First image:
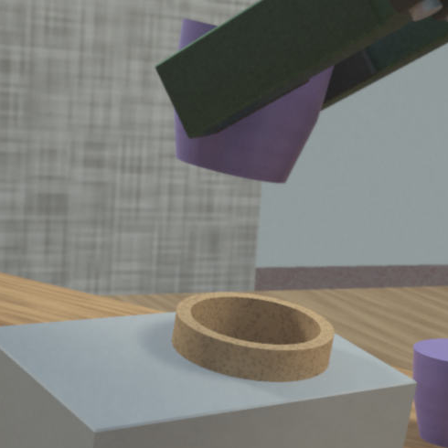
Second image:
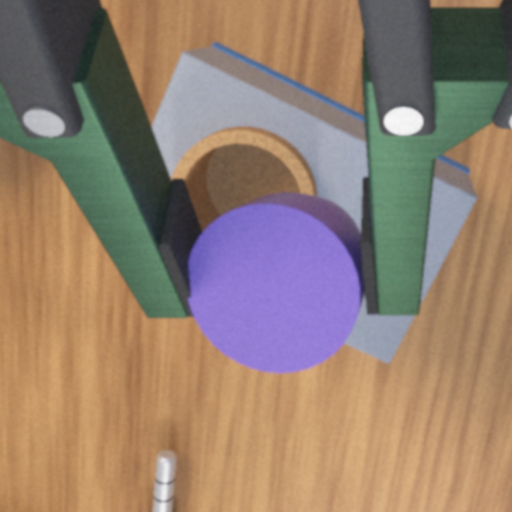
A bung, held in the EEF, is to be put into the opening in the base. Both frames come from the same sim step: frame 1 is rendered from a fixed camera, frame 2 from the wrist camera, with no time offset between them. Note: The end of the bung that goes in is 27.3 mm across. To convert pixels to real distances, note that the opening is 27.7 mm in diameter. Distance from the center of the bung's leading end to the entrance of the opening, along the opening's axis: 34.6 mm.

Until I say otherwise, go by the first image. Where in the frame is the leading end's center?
(231, 169)
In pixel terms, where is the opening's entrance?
(256, 319)
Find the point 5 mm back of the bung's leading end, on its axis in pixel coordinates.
(236, 143)
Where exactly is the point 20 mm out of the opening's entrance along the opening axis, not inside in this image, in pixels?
(271, 229)
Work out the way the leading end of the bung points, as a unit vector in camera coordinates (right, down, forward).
[-0.23, 0.96, 0.15]
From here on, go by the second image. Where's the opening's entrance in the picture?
(241, 203)
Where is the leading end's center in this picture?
(310, 248)
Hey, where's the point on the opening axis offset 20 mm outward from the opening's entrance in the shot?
(223, 224)
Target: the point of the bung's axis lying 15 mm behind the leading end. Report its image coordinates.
(288, 272)
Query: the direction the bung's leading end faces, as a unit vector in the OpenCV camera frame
[0.10, -0.27, 0.96]
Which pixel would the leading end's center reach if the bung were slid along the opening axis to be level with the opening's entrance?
(326, 207)
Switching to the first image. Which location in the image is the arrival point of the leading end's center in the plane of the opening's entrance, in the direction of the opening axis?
(204, 340)
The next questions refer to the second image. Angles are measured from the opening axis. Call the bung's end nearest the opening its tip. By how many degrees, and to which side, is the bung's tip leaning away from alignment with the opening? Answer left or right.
7.8 degrees, right
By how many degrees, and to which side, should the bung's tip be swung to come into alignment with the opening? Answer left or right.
7.8 degrees, left
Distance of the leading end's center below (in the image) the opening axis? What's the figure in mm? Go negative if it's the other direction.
1.3
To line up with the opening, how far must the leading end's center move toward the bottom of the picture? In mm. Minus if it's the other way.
-1.3
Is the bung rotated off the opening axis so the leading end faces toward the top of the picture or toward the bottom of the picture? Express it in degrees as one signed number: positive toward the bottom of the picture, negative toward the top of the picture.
-0.2
